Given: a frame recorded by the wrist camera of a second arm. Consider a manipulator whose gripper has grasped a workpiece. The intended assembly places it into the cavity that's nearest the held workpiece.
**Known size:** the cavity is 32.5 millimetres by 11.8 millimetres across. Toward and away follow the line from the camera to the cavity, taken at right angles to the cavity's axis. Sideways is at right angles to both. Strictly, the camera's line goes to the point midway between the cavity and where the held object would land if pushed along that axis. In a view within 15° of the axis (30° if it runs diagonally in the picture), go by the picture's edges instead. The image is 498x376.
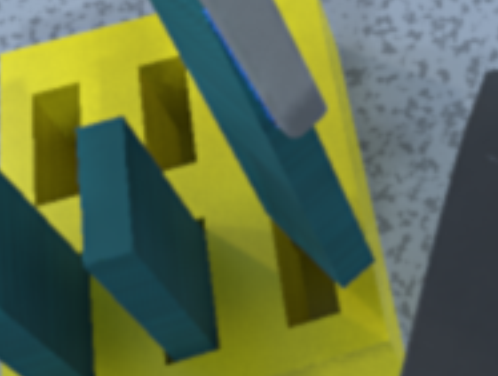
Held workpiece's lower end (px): x=320, y=237
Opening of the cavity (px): x=302, y=253
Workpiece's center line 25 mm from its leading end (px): x=286, y=170
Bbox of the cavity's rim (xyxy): [266, 184, 341, 328]
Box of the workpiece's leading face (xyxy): [266, 189, 376, 289]
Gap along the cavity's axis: 5.0 mm
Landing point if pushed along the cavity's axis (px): x=324, y=246
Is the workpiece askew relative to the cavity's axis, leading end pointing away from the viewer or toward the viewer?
Toward
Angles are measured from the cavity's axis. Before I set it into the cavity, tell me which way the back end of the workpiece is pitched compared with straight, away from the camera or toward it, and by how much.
Away from the camera by 11°
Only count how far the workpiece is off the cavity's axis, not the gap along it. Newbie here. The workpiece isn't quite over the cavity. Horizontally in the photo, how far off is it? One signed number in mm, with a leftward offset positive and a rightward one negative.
-4.9 mm
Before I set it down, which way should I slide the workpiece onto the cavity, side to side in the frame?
Left
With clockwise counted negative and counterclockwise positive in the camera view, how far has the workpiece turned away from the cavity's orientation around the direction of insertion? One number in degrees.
+29°
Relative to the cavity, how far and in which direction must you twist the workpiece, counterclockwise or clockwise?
Twist it 29° clockwise.
